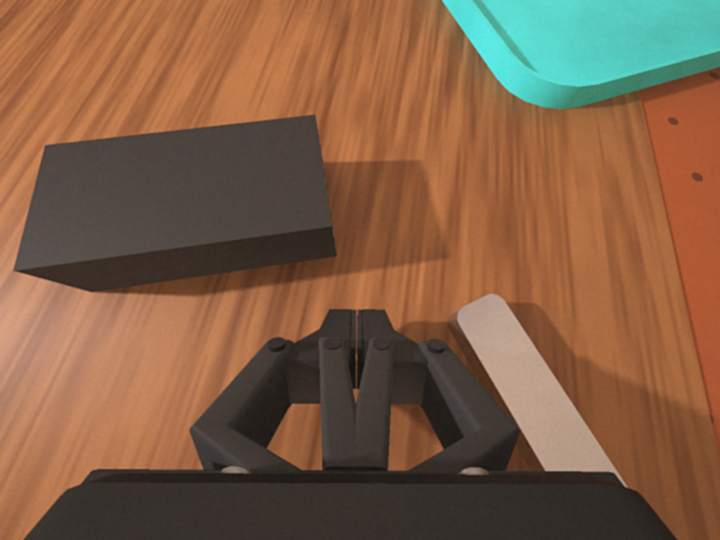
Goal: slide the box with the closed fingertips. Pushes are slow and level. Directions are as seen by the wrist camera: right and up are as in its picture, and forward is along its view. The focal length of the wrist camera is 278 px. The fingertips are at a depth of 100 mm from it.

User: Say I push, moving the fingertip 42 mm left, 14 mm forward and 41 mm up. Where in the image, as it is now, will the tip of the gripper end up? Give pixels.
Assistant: (253, 220)

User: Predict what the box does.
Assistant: It slides, and turns counterclockwise by about 15° (seen from above).

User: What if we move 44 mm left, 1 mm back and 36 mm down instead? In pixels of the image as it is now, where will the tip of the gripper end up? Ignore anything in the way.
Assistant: (232, 429)

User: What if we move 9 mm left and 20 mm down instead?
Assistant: (332, 382)

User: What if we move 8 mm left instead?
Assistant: (334, 328)
